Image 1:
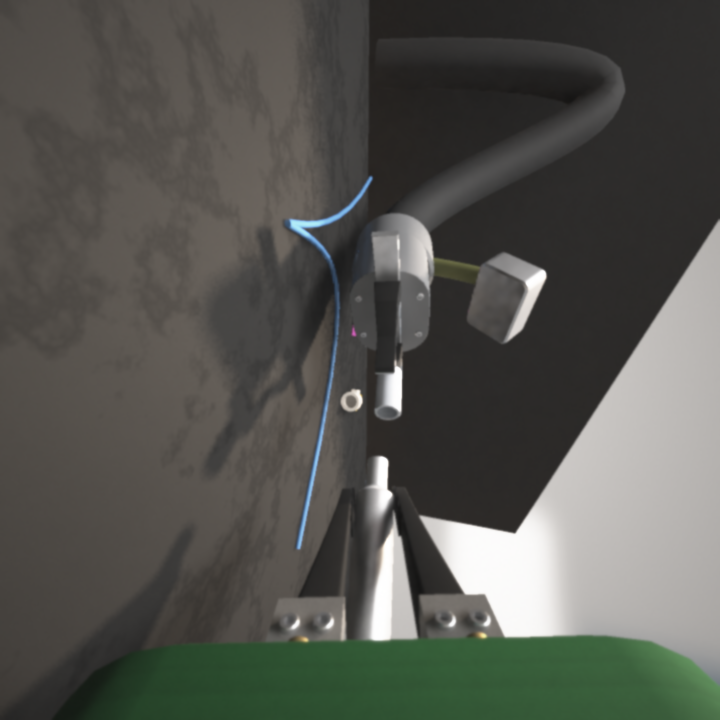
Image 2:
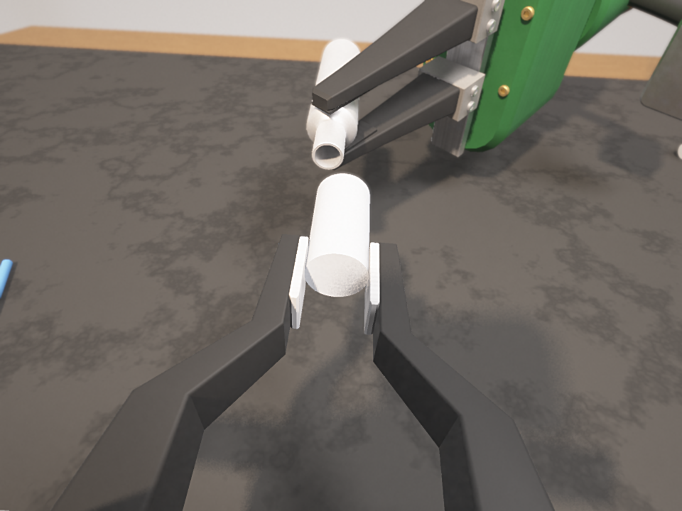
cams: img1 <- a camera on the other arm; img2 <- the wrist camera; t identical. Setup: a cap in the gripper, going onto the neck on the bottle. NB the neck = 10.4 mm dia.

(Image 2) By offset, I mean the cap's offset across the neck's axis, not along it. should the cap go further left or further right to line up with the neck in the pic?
further left
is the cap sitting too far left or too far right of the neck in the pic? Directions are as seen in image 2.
too far right
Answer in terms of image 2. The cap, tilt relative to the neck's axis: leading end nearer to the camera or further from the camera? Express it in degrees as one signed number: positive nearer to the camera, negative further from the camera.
0
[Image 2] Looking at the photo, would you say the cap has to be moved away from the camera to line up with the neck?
Yes
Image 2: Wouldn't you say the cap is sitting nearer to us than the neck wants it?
Yes
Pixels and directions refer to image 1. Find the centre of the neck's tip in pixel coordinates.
[377, 460]
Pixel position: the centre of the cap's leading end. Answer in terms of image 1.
[387, 412]
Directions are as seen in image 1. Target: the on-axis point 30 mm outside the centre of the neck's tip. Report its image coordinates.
[380, 412]
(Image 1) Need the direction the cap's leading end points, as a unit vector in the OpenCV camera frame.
[-0.10, 0.72, -0.68]
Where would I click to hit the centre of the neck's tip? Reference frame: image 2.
[327, 156]
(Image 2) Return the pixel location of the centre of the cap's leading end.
[343, 195]
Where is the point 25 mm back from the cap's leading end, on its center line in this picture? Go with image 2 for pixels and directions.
[337, 260]
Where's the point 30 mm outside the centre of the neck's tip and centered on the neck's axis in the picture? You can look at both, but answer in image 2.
[319, 215]
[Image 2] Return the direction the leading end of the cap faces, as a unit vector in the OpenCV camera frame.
[0.05, -0.70, 0.71]
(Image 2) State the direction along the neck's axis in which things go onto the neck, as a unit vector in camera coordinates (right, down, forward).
[0.05, -0.70, 0.71]
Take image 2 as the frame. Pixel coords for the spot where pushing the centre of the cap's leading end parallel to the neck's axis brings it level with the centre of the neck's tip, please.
[347, 146]
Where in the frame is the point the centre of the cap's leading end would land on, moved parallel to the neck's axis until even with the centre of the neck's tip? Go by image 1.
[385, 455]
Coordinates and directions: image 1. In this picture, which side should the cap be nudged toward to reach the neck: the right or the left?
It should be nudged toward the left.
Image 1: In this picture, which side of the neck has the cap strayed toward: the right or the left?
It has strayed toward the right.
